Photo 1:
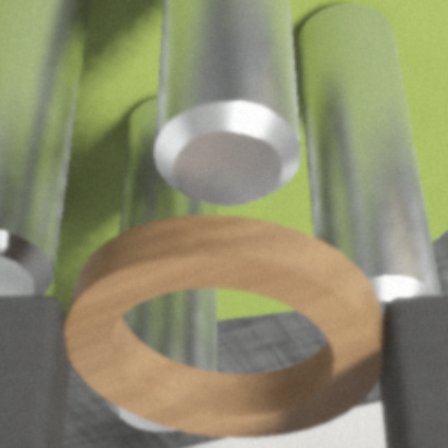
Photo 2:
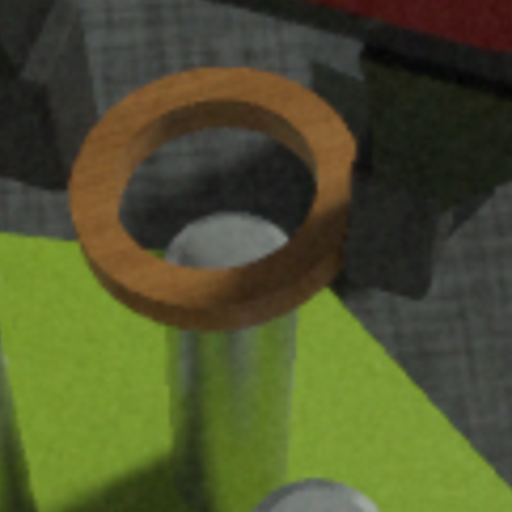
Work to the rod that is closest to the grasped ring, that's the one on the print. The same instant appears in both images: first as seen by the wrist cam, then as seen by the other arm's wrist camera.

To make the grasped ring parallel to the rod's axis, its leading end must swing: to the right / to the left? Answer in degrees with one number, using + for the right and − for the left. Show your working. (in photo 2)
Leading end at (219, 209)
10 mm back along its center line: (209, 151)
If it were straight, that would be at (219, 154)
The difference has a component of 9.2 px to the left
At about 10.23 px/mm, that's 9.2 / 10.23 = 0.9 mm
Its rear end leans asin(0.9 / 10) = 5° that way, so its leading end points to the right
Final answer: -5
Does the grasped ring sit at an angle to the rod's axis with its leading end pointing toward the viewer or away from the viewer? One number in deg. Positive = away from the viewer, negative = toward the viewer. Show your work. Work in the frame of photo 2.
If it were straight, the grasped ring would be seen about 33° from end-on
It's seen about 35° from end-on
Its rear end leans 35 - 33 = 2° away from the viewer, so its leading end points toward the viewer
Final answer: -2
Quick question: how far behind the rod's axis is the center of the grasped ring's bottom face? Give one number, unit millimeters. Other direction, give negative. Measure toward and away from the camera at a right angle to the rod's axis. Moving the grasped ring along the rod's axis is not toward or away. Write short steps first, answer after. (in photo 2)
Photo 2: leading end at (219, 209), rod at (231, 261)
Photo 1: leading end at (226, 313), rod at (227, 169)
Let g be the gap along the axis, d the offset away from photo 2's camera, and s the offset to the right in photo 2
s ≈ -1.4 mm
In photo 2 it looks 5.3 mm out along the axis: 0.52 g + 0.86 d + 0.01 s = 5.3
In photo 1 it looks 13.8 mm out along the axis: 0.72 g - 0.65 d - 0.22 s = 13.8
Solving: g = 15.7 mm, d = -3.3 mm
Final answer: -3.3
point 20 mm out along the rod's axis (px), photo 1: (229, 329)
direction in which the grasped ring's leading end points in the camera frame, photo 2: [0.10, 0.58, 0.81]
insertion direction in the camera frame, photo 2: [0.01, 0.56, 0.83]
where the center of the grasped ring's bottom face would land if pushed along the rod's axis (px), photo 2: (219, 287)
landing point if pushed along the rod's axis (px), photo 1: (225, 192)
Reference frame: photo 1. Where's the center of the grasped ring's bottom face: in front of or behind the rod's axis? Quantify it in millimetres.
3.5 mm behind
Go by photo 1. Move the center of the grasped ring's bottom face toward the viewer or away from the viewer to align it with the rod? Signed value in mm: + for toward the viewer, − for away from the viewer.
+3.5
